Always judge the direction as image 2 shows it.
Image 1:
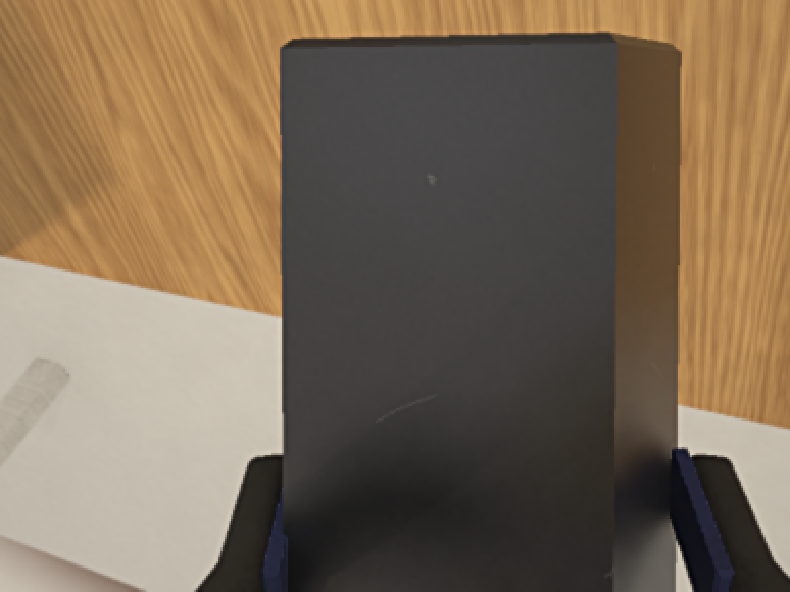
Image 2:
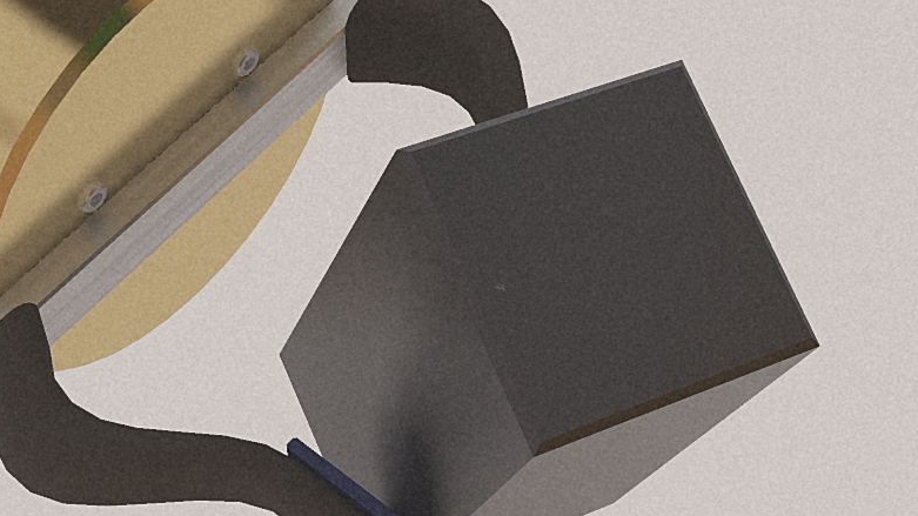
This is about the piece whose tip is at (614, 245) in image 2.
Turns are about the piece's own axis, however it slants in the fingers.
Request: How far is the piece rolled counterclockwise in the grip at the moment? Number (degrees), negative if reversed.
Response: -24.5
